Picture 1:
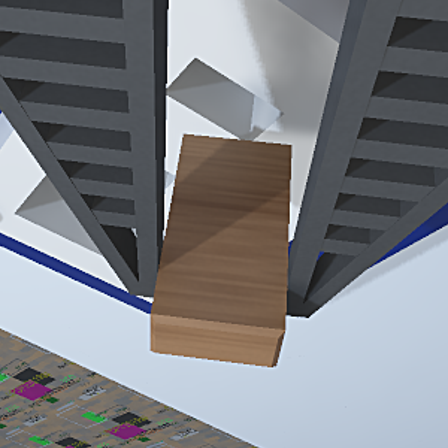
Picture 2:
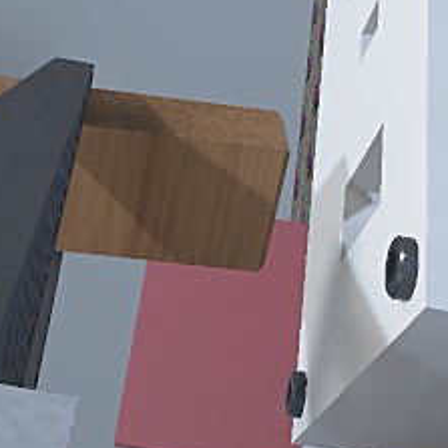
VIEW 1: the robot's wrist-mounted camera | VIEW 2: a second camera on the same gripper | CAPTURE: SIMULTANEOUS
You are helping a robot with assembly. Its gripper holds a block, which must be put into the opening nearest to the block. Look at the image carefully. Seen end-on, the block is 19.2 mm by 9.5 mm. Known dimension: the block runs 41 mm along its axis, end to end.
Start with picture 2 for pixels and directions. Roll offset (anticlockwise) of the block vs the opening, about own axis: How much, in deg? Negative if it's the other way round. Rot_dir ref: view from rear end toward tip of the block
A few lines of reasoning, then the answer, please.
Across its tip, its midline runs from [262, 244] to [287, 136]
Matched to the opening, that would run from [261, 215] to [289, 165]
So it's rolled about 32° anticlockwise
Answer: 32
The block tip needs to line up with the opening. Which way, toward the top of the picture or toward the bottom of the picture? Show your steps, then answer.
Tip at [274, 191], opening at [361, 194]
Gap along the axis ≈ 11.0 mm
Pushed straight in, it lands at [353, 206]
Its miss has a component of 12.5 px toward the bottom of the picture
Scale that way ≈ 7.68 px/mm
Offset = 12.5 / 7.68 = 1.6 mm
Answer: up
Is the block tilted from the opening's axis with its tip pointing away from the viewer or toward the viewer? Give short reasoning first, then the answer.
If it were straight, the block would be seen about 83° from end-on
It's seen about 79° from end-on
Its rear end leans 83 - 79 = 4° toward the viewer, so its tip points away from the viewer
Answer: away
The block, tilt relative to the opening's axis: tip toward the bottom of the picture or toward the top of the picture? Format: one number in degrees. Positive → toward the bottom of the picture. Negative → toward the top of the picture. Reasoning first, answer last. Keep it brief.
Tip at [274, 191]
20 mm back along its center line: [126, 174]
If it were straight, that would be at [128, 165]
The difference has a component of 9.4 px toward the bottom of the picture
At about 7.72 px/mm, that's 9.4 / 7.72 = 1.2 mm
Its rear end leans asin(1.2 / 20) = 3° that way, so its tip points toward the top of the picture
Answer: -3
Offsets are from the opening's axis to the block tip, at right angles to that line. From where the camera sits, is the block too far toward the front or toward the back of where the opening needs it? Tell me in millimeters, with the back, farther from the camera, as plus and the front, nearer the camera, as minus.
+3.8 mm
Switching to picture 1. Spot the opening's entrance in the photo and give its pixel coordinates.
[223, 103]
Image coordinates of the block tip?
[235, 156]
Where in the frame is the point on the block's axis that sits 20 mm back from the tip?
[226, 237]
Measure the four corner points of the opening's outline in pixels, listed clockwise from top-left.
[195, 57], [284, 113], [248, 144], [162, 92]
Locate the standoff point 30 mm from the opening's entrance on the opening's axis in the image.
[204, 228]
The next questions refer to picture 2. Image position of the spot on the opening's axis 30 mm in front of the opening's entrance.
[137, 153]
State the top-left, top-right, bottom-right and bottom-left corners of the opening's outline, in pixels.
[383, 122], [380, 203], [340, 261], [345, 187]
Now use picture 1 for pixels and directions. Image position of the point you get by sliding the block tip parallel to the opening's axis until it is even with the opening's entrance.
[240, 114]
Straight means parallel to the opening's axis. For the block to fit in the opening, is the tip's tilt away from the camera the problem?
Yes
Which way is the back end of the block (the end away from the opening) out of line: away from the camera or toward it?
Toward it
